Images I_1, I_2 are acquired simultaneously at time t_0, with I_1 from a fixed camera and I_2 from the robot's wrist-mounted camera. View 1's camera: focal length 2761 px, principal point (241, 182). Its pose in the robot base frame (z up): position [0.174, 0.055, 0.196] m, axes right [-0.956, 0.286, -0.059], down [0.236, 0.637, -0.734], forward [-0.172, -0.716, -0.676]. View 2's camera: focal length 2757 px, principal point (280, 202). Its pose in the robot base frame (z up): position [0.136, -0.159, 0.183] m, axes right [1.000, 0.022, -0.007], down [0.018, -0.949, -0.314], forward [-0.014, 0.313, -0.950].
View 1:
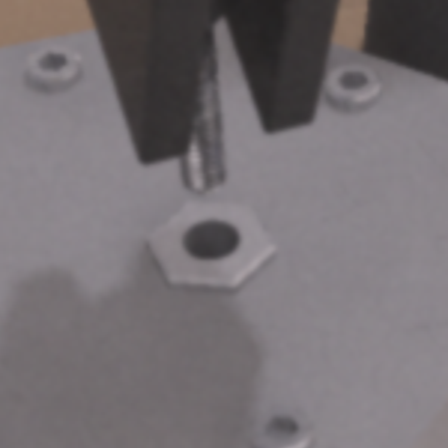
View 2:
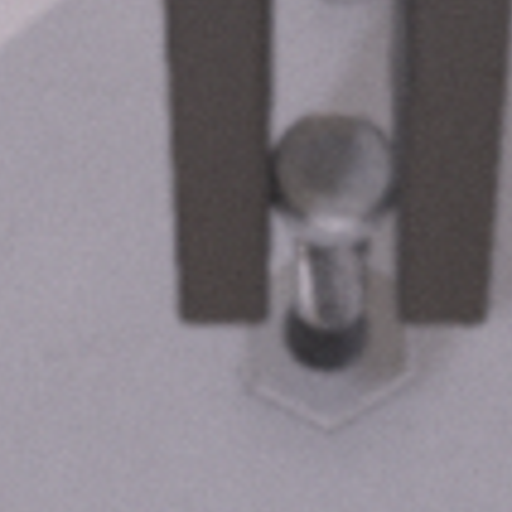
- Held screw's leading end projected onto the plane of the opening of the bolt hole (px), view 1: (209, 240)
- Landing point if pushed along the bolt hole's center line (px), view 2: (328, 330)
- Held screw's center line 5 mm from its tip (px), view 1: (200, 137)
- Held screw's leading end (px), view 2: (329, 295)
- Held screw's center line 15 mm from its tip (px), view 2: (332, 212)
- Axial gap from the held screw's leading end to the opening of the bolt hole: 7 mm
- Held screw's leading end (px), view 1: (204, 180)
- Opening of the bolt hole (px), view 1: (211, 240)
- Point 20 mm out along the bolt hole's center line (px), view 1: (195, 66)
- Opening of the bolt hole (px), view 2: (326, 330)
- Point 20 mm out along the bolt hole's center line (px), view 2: (329, 225)

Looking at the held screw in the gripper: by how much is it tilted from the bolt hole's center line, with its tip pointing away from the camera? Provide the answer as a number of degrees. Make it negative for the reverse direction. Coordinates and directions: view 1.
0
